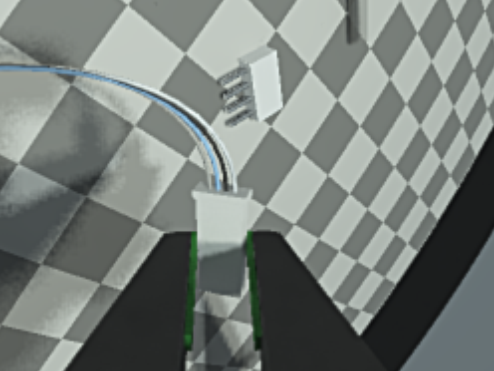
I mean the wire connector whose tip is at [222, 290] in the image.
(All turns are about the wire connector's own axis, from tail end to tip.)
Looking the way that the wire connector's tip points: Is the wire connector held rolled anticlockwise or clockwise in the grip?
clockwise
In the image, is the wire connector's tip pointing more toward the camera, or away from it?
away
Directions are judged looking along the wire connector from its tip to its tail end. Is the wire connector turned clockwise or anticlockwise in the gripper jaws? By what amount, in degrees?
anticlockwise, 18°
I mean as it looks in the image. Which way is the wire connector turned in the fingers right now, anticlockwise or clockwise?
clockwise
